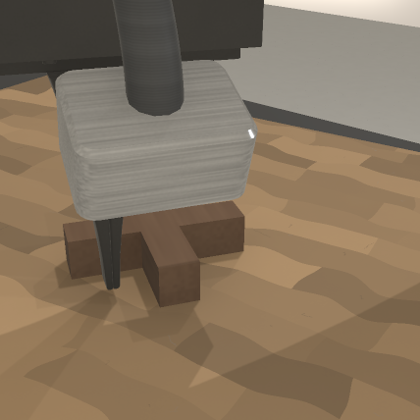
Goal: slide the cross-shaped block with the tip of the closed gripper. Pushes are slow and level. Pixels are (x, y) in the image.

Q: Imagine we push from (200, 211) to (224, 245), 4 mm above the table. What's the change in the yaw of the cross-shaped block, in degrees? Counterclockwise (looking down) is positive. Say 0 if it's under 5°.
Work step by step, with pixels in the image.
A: In the image, it goes mostly down.
The center of mass is at (156, 237). Projected to the push's height, it's at (156, 247).
The push's line passes right of the center of mass.
Pushing down, right of the center of mass, turns it clockwise.
Answer: -26
